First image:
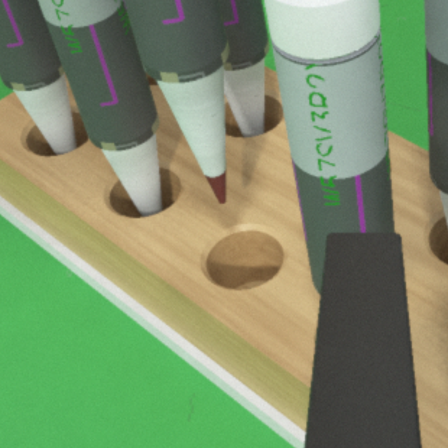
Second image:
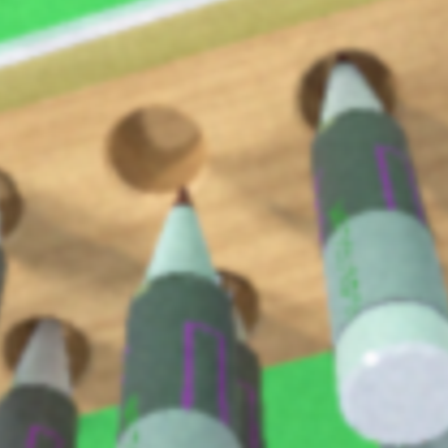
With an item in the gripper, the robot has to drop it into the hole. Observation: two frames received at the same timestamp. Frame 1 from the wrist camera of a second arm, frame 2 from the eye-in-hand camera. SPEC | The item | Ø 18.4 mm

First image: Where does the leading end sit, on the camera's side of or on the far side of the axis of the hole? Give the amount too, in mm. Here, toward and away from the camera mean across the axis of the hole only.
5.1 mm to the far side
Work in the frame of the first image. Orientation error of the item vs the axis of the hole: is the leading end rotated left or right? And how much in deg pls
0 deg
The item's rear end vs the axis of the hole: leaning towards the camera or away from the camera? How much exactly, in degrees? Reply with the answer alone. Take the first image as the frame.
0 deg
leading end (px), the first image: (222,201)
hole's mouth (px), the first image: (244,255)
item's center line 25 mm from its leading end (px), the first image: (202,122)
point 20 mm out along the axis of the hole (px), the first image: (230,199)
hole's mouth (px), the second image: (157,155)
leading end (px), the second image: (183,190)
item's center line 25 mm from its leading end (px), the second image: (182,259)
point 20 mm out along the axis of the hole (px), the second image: (154,204)
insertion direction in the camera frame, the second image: [0.00, -0.60, 0.80]
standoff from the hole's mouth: 15.2 mm
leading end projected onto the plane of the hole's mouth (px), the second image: (184,152)
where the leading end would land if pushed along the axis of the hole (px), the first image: (233,243)
